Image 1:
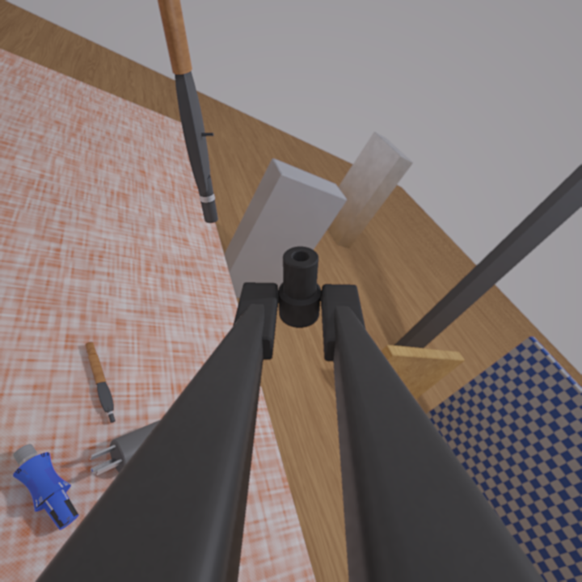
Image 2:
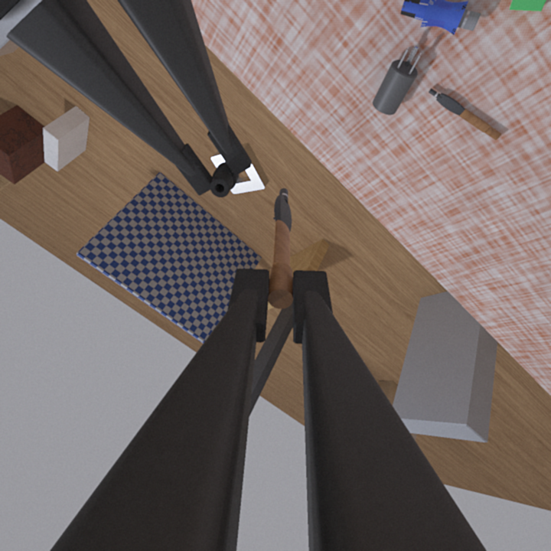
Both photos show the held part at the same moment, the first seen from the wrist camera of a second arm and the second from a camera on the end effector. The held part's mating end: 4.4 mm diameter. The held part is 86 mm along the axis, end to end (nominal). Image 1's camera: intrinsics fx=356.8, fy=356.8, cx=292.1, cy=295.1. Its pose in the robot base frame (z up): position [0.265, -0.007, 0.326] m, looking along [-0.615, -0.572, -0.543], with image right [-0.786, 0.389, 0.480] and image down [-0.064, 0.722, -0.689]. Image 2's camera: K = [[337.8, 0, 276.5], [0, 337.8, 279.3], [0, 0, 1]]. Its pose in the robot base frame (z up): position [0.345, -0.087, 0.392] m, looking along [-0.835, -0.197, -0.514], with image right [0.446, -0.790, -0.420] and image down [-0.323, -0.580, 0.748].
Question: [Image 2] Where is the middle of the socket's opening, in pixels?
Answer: (219, 188)

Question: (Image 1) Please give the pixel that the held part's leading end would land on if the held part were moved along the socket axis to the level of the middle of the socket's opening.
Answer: (211, 222)

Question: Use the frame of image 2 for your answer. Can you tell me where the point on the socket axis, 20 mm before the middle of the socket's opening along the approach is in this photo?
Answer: (211, 204)

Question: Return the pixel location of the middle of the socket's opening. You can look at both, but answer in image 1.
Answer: (300, 255)

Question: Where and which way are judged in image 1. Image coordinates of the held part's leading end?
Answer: (211, 220)

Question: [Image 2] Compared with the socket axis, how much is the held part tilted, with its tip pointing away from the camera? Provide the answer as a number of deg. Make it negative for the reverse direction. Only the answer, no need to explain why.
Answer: 1

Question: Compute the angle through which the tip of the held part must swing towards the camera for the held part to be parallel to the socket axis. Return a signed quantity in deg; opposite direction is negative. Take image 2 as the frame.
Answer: 1

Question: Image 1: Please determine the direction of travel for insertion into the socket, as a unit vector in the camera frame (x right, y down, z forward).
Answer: [-0.01, 0.73, 0.68]

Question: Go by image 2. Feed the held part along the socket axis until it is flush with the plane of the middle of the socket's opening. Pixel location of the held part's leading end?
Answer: (283, 191)

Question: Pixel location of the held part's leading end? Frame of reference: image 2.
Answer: (283, 192)

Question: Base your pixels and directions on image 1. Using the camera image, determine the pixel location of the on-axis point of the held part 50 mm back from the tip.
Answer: (172, 20)

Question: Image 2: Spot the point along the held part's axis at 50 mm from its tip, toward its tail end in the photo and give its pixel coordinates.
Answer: (282, 240)

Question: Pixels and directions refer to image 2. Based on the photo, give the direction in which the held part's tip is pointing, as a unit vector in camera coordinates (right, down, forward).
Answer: [0.03, -0.59, 0.81]

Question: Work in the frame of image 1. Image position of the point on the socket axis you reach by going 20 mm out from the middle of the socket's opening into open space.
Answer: (302, 189)

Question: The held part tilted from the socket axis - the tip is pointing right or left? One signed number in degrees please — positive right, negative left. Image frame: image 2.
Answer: -1

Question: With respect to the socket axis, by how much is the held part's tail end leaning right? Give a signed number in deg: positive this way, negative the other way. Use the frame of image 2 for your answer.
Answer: 1
